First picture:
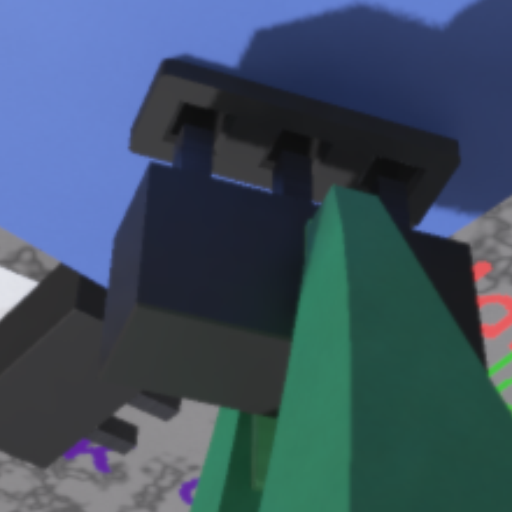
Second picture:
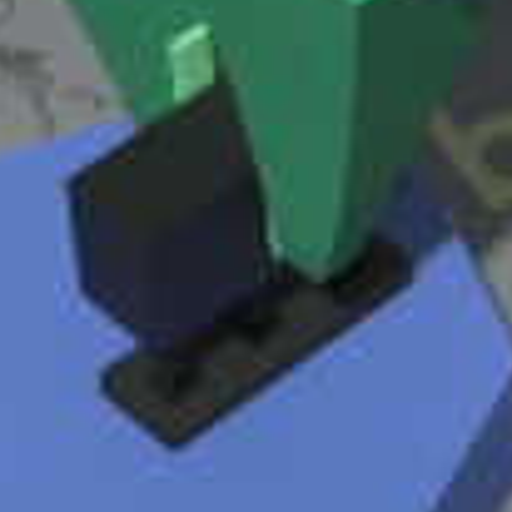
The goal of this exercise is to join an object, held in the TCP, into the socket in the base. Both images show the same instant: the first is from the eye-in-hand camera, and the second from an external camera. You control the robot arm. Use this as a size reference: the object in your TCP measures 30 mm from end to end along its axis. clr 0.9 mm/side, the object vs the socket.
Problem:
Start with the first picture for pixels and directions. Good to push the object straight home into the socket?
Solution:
Yes. It's lined up and straight, so guide it straight in.

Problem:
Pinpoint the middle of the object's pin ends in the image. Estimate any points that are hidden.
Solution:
(291, 164)

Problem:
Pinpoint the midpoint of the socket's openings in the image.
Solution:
(295, 155)

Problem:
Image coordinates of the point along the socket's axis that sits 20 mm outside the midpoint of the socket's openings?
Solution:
(295, 291)

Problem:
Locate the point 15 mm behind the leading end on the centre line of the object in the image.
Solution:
(293, 265)

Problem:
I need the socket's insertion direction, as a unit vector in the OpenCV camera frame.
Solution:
[-0.01, -0.62, 0.78]

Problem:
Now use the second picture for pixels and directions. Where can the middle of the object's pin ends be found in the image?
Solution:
(251, 308)

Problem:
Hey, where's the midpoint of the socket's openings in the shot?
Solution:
(257, 318)

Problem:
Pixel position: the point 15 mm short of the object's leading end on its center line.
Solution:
(242, 217)

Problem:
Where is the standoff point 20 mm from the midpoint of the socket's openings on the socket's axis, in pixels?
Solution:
(244, 196)

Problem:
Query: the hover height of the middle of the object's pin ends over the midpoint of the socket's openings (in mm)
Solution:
1.8 mm

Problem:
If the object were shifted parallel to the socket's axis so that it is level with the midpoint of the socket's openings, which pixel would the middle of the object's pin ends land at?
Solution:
(252, 319)

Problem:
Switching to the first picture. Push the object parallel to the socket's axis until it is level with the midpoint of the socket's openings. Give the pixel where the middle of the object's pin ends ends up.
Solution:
(291, 152)

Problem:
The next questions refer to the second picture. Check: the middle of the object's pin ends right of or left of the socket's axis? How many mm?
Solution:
Left, 0.6 mm
